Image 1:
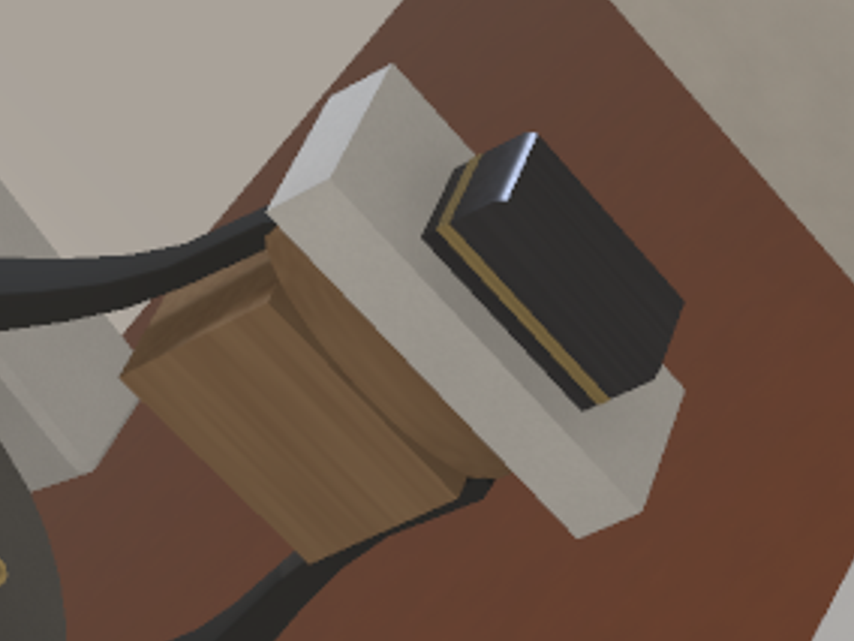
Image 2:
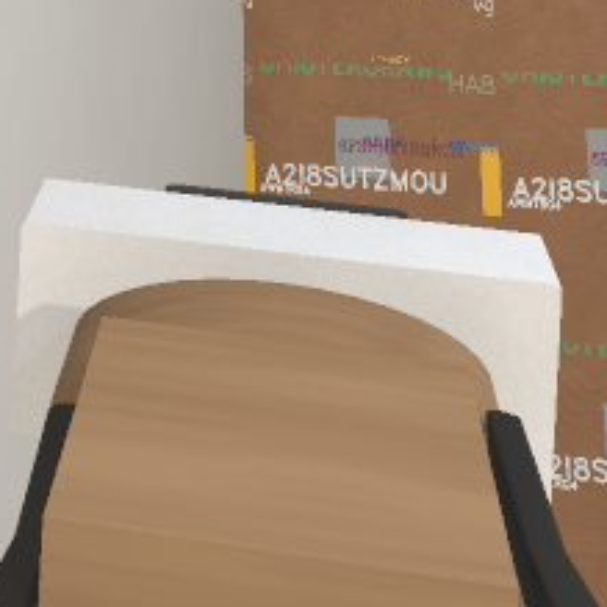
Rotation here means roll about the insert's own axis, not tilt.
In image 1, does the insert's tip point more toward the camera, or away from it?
Toward

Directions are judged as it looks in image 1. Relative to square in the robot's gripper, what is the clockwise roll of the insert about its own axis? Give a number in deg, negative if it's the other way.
-5.0
